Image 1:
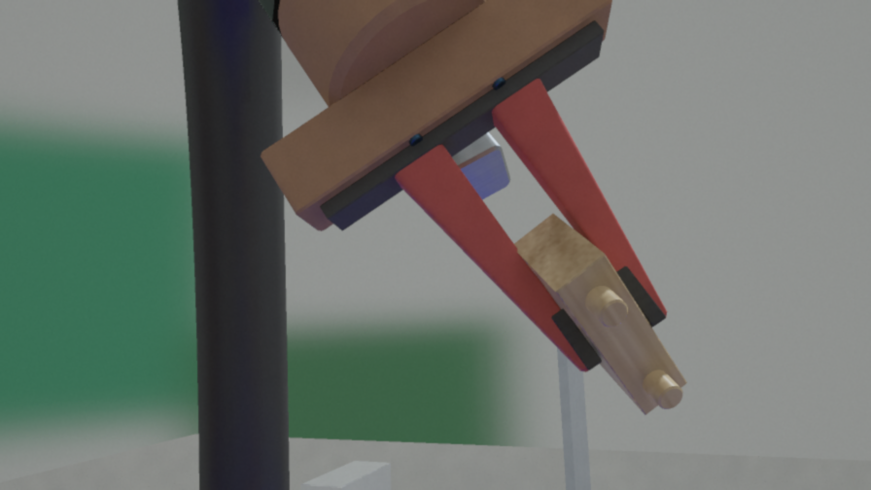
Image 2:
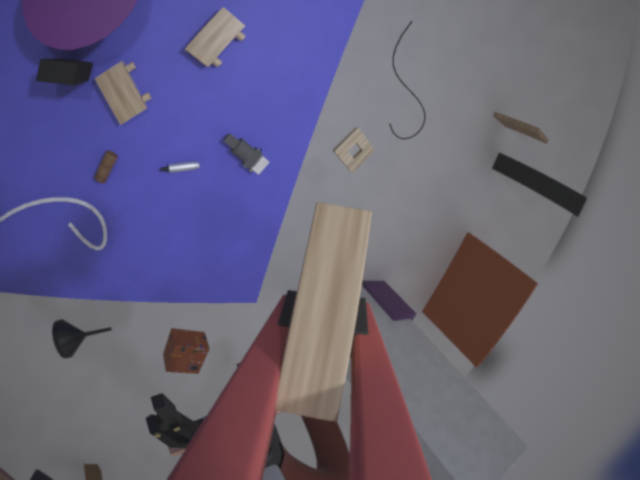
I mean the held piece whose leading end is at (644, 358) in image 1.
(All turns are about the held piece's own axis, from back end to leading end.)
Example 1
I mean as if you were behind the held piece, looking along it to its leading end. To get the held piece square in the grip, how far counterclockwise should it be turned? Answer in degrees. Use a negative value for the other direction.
5
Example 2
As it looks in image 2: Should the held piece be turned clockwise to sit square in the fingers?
no
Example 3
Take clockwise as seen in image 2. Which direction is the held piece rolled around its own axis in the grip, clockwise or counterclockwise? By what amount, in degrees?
clockwise, 5°
